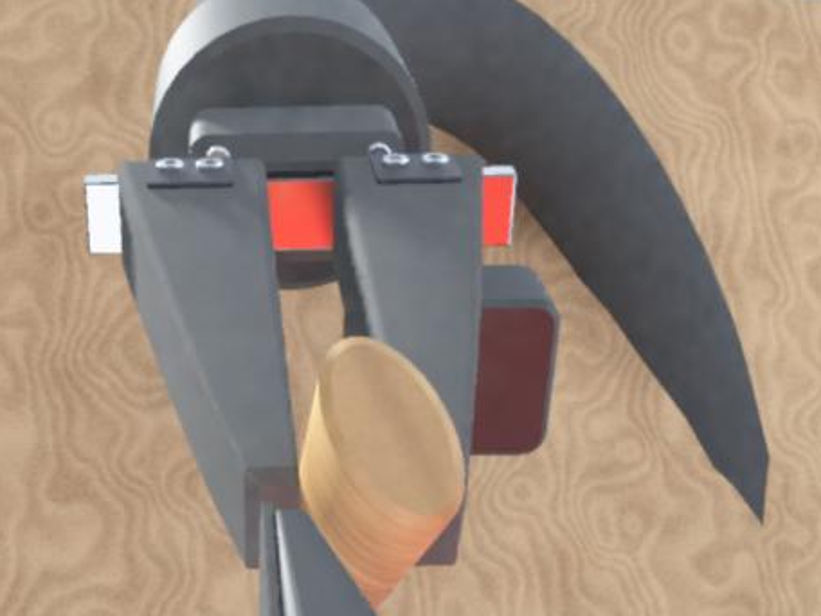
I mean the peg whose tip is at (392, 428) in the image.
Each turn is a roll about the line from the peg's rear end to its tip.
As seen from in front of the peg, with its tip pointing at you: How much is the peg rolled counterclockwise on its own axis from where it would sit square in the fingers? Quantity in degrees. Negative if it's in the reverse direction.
25
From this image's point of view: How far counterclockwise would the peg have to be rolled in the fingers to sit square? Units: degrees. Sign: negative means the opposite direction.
-25
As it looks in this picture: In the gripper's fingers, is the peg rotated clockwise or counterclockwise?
counterclockwise
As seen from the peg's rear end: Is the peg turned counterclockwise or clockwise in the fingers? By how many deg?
25° clockwise
